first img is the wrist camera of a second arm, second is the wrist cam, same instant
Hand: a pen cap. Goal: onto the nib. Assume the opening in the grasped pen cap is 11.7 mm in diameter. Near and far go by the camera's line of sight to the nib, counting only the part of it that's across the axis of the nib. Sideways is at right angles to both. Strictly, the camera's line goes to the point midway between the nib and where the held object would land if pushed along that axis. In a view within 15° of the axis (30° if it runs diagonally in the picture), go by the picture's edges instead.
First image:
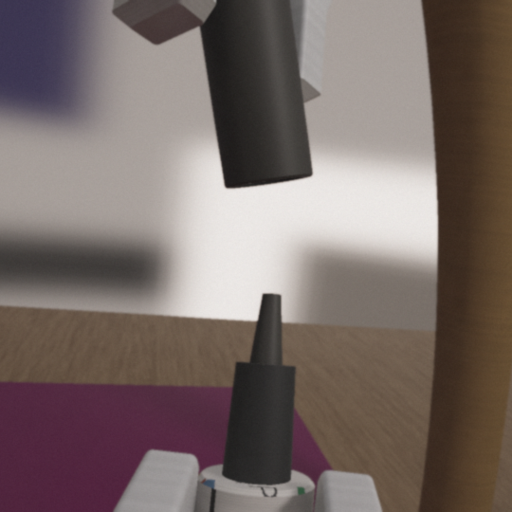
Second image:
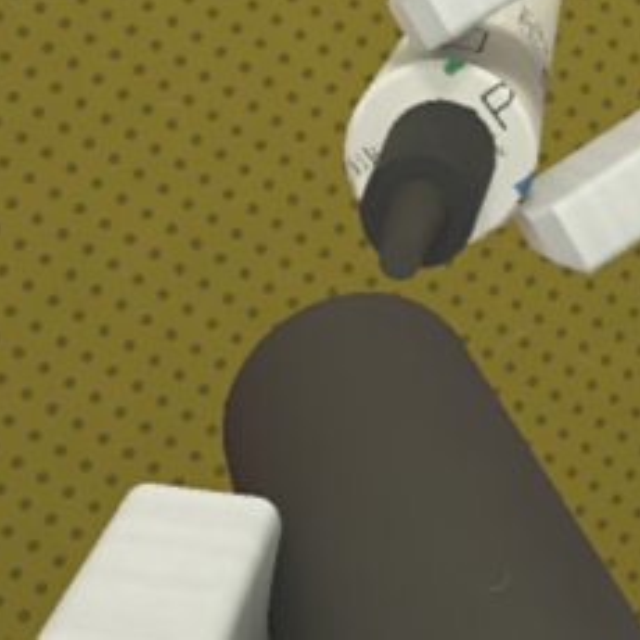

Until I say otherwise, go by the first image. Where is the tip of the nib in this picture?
[271, 294]
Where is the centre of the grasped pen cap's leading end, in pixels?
[269, 182]
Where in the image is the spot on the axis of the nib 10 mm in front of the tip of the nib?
[277, 231]
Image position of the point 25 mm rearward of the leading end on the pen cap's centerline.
[246, 25]
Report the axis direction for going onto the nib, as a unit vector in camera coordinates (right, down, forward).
[-0.08, 0.98, -0.18]
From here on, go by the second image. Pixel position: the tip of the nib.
[399, 259]
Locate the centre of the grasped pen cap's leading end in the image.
[352, 412]
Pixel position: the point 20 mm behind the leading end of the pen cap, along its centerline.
[440, 619]
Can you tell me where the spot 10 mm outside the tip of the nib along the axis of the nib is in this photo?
[378, 314]
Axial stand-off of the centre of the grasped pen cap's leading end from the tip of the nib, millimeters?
18.5 mm
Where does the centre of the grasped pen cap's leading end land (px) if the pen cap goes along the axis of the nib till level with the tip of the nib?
[395, 294]
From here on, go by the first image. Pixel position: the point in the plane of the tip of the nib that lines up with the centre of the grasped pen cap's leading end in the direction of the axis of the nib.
[259, 294]
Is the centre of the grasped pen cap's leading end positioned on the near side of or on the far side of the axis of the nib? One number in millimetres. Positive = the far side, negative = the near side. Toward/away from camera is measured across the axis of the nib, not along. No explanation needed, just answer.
+1.5
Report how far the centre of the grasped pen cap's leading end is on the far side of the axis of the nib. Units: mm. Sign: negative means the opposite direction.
+1.5
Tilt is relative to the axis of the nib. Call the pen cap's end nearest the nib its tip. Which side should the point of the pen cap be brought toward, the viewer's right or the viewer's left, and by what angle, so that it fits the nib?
The viewer's left, 13°
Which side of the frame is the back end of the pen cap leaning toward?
Left
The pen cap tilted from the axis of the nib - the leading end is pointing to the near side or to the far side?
Far side
